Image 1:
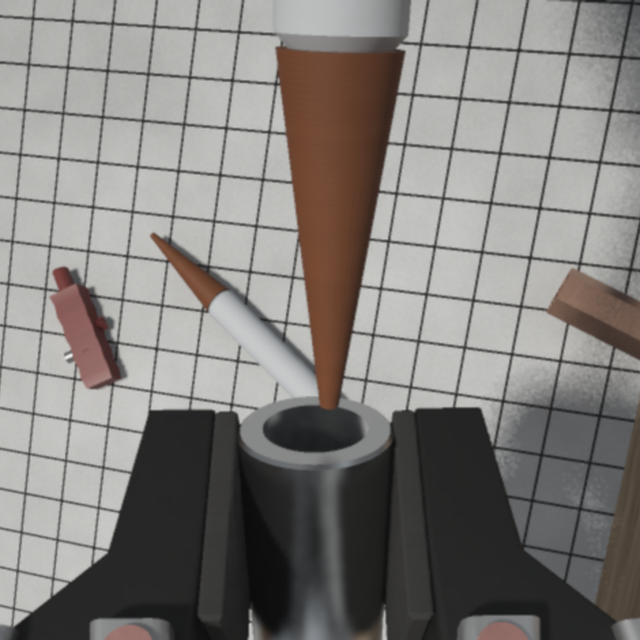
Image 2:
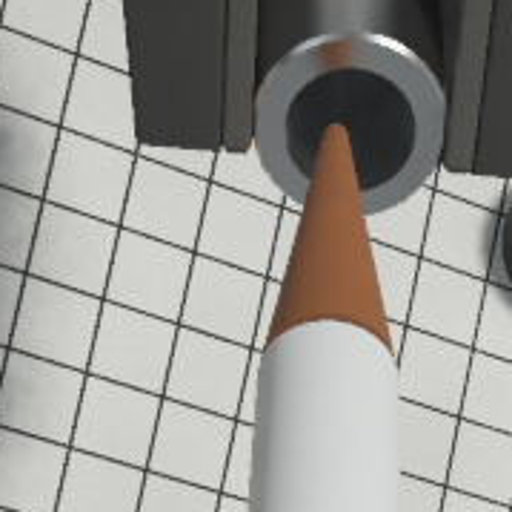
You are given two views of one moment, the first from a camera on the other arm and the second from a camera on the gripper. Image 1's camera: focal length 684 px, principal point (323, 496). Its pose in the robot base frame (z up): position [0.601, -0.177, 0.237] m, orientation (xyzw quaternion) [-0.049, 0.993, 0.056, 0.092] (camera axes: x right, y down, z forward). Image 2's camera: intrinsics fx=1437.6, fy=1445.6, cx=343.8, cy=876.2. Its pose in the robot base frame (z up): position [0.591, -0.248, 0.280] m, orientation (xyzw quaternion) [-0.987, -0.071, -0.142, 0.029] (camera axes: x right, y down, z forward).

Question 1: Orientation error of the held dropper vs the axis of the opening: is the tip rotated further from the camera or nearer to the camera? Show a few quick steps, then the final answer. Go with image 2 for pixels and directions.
Tip at (335, 135)
30 mm back along its center line: (328, 368)
If it were straight, that would be at (337, 389)
The difference has a component of 20.8 px nearer to the camera
At about 10.91 px/mm, that's 20.8 / 10.91 = 1.9 mm
Its rear end leans asin(1.9 / 30) = 4° that way, so its tip points further from the camera
Answer: Further

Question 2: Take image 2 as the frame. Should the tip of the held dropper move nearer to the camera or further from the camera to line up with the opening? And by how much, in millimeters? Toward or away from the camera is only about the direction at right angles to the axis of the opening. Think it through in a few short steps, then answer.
Image 2: tip at (335, 135), opening at (349, 132)
Image 1: tip at (329, 404), opening at (315, 427)
Let g be the gap along the axis, d the offset away from image 2's camera, and s the offset to the right in image 2
s ≈ -1.2 mm
In image 2 it looks 0.2 mm out along the axis: 0.55 g + 0.84 d + 0.01 s = 0.2
In image 1 it looks 2.3 mm out along the axis: 0.89 g + 0.45 d - 0.05 s = 2.3
Solving: g = 3.6 mm, d = -2.1 mm
Answer: 2.1 mm further

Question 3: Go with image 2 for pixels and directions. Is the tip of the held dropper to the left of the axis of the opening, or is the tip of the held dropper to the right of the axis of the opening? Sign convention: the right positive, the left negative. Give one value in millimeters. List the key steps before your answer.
Tip at (335, 135), opening at (349, 132)
Gap along the axis ≈ 3.6 mm
Pushed straight in, it lands at (335, 109)
Its miss has a component of 14.5 px to the left
Scale that way ≈ 11.68 px/mm
Offset = 14.5 / 11.68 = 1.2 mm
Answer: -1.2

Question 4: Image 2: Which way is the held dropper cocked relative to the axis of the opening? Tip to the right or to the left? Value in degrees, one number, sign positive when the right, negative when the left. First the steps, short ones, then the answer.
Tip at (335, 135)
30 mm back along its center line: (328, 368)
If it were straight, that would be at (337, 389)
The difference has a component of 8.5 px to the left
At about 13.71 px/mm, that's 8.5 / 13.71 = 0.6 mm
Its rear end leans asin(0.6 / 30) = 1° that way, so its tip points to the right
Answer: 1
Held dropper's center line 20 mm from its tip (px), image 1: (335, 197)
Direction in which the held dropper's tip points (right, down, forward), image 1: [-0.02, 0.81, 0.59]
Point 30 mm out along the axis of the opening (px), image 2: (353, 378)
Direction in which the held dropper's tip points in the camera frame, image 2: [0.01, -0.84, 0.55]
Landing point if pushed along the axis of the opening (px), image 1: (329, 435)
